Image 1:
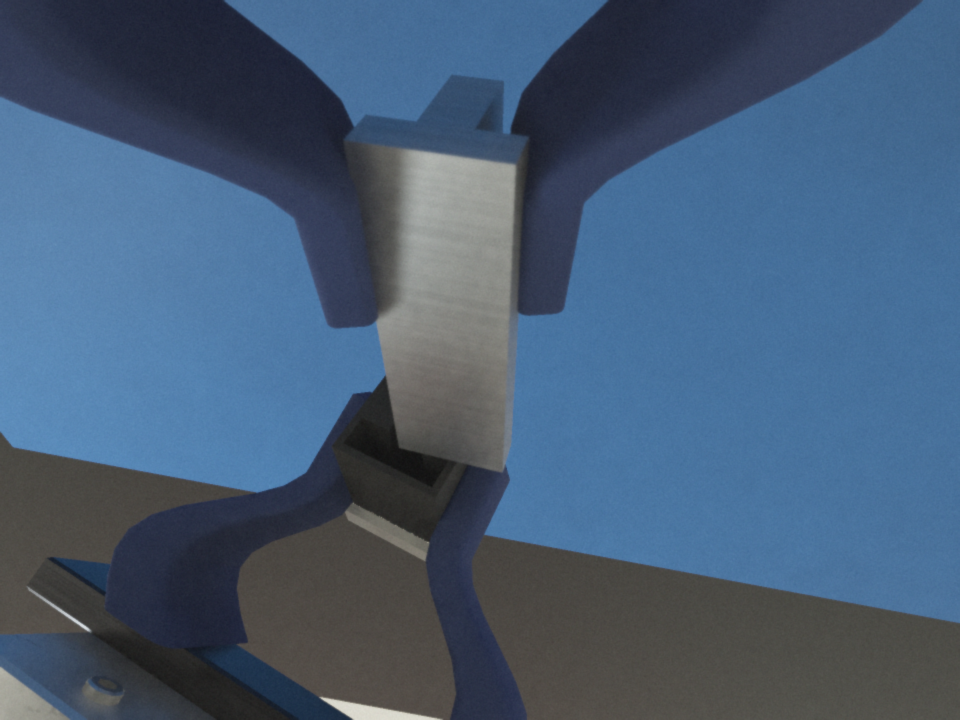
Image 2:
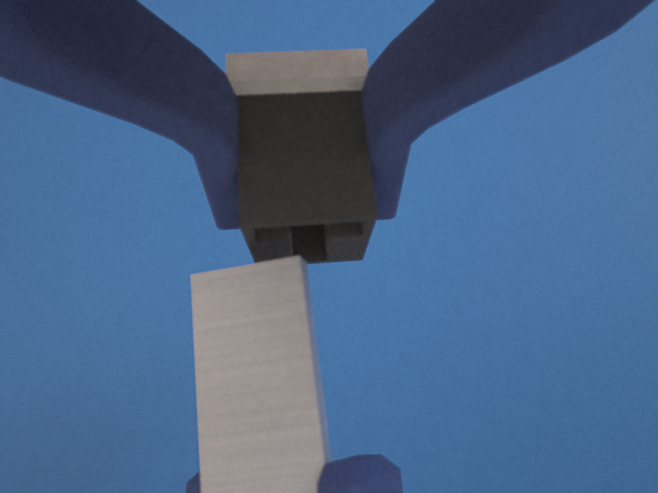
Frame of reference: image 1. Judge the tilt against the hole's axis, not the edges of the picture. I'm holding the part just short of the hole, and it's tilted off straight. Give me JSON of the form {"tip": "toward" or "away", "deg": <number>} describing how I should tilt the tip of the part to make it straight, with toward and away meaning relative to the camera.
{"tip": "away", "deg": 6}
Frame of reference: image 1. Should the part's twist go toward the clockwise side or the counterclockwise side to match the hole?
clockwise
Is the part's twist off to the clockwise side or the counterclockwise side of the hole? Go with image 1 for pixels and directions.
counterclockwise
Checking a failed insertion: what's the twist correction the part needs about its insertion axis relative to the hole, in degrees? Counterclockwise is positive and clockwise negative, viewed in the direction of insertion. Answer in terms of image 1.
-12°
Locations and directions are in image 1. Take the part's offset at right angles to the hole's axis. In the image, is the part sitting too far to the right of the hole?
Yes
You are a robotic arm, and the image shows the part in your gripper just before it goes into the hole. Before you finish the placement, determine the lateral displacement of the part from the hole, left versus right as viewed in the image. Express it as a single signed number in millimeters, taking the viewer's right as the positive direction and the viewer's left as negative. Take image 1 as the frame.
+8.5 mm
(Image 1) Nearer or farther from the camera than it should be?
nearer
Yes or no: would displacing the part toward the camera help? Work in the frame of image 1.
No
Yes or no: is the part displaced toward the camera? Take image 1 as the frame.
Yes
